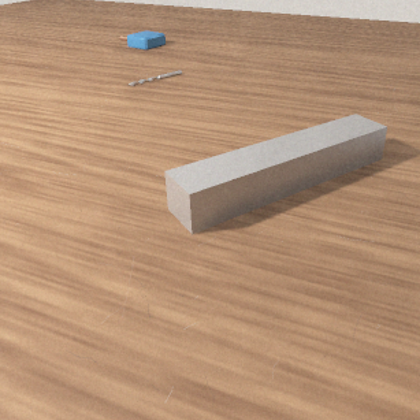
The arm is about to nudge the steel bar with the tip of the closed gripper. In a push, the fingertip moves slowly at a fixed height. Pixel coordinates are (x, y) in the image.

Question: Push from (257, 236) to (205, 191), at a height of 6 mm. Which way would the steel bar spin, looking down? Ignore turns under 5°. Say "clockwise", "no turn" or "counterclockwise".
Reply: clockwise
